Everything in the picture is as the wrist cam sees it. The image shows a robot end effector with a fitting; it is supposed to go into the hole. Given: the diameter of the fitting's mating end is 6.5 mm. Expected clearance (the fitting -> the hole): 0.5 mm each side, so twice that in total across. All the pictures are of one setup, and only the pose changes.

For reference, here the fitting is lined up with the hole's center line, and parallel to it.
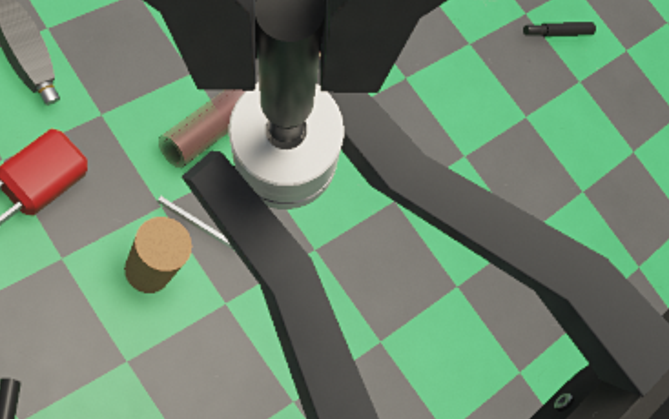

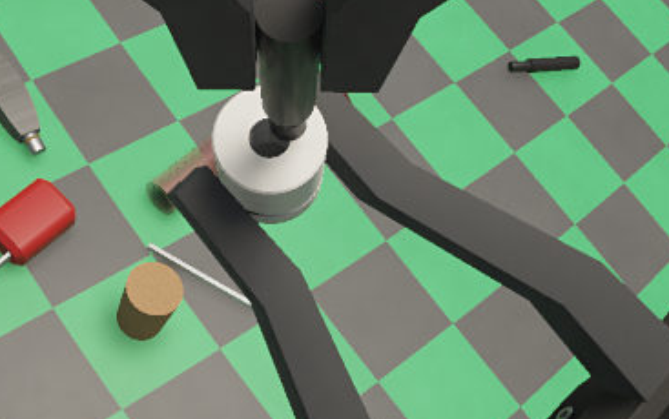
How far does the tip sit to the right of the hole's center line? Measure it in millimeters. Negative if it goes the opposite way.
3.2
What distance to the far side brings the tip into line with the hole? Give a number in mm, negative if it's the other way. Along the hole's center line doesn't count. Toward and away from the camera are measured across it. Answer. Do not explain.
-1.7
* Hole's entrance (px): [269, 137]
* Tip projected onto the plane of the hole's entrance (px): [288, 128]
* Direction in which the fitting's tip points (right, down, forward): [-0.01, 0.32, 0.95]

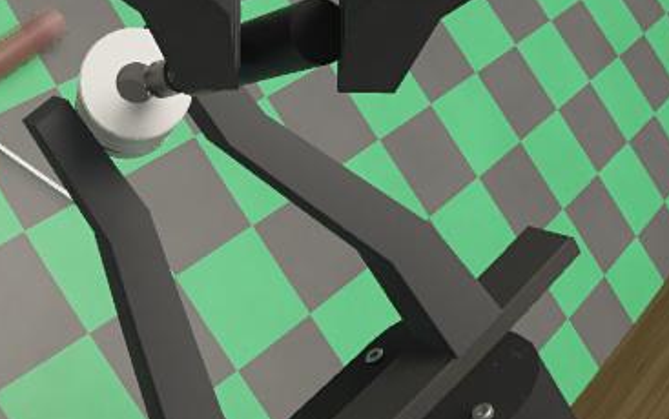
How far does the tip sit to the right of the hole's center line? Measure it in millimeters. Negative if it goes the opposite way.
3.7
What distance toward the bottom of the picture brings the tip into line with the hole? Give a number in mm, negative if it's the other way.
-0.5
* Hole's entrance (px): [136, 82]
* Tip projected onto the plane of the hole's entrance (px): [157, 86]
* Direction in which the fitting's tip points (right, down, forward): [-0.50, 0.13, 0.86]

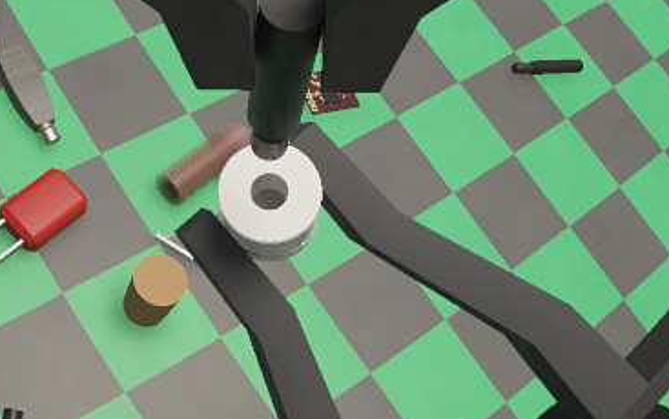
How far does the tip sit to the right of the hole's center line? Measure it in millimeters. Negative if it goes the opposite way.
0.1
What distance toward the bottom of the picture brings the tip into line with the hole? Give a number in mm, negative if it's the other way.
3.2
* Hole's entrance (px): [269, 191]
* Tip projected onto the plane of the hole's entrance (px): [269, 175]
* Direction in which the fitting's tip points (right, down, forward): [-0.08, 0.41, 0.91]

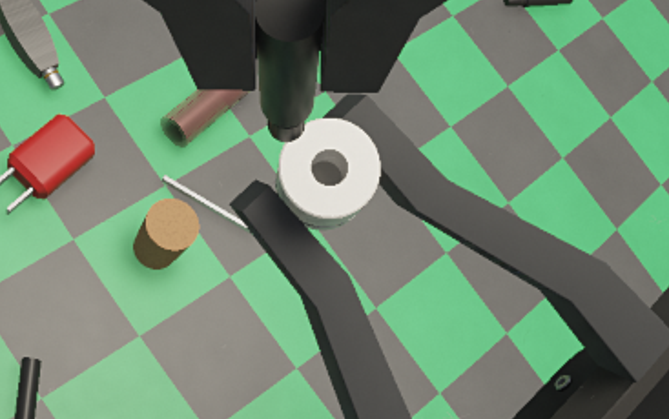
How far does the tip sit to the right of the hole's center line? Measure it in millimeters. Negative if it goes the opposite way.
-9.4
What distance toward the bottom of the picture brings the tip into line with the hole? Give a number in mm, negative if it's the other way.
3.2
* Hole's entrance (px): [329, 167]
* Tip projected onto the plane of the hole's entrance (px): [281, 151]
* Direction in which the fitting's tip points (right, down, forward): [-0.02, 0.33, 0.94]

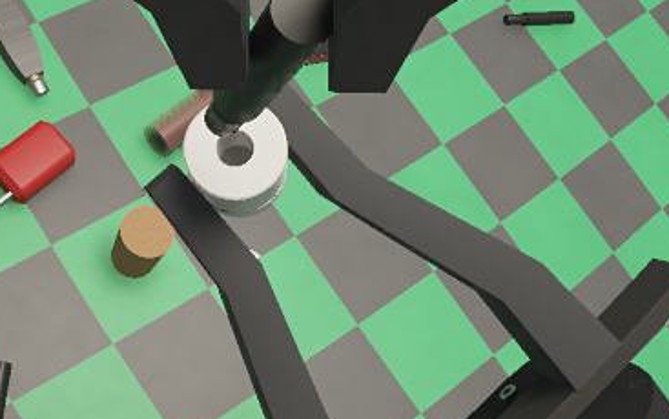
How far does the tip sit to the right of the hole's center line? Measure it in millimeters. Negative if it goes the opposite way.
-1.2
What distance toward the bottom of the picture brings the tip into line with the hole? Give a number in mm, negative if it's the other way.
0.3
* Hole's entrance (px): [234, 148]
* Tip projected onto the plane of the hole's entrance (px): [228, 146]
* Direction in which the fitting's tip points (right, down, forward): [-0.26, 0.30, 0.92]

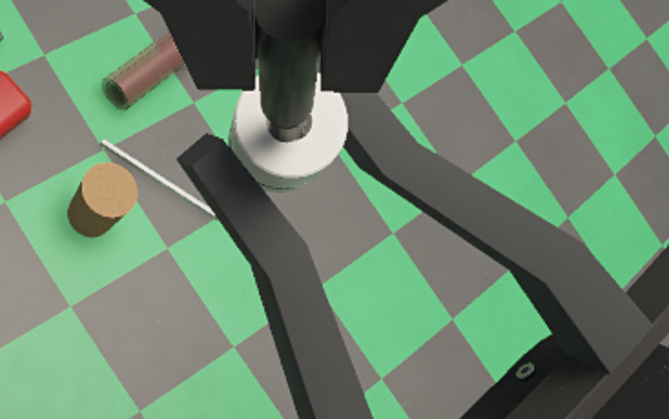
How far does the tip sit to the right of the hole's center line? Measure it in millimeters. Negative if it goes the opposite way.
-1.2
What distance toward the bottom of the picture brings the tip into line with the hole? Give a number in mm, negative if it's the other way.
-1.4
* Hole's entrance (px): [291, 120]
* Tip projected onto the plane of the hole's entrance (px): [284, 128]
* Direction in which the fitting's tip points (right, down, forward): [-0.02, 0.33, 0.94]

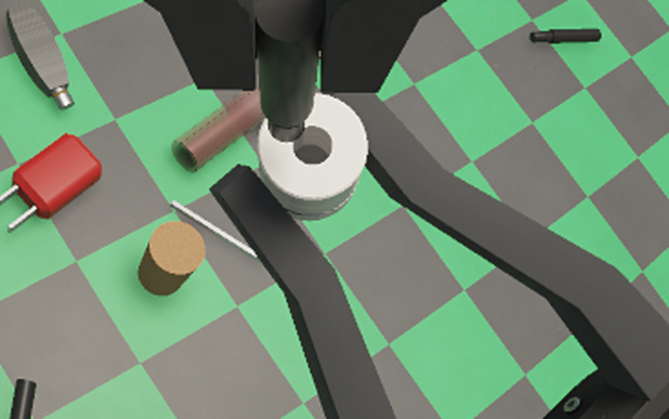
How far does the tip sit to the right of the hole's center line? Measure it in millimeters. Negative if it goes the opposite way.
-4.9
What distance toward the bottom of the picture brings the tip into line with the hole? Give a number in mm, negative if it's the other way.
0.9
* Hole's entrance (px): [312, 145]
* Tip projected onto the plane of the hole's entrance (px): [285, 140]
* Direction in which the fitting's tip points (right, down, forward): [-0.02, 0.33, 0.94]
